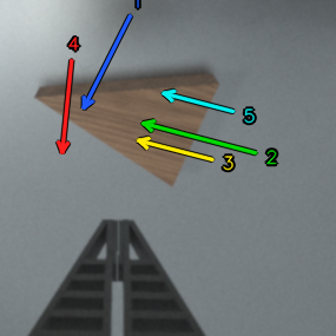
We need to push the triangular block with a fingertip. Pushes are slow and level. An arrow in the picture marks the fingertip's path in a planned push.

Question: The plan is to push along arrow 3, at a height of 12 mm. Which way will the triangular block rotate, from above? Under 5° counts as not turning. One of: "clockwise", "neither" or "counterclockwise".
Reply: clockwise
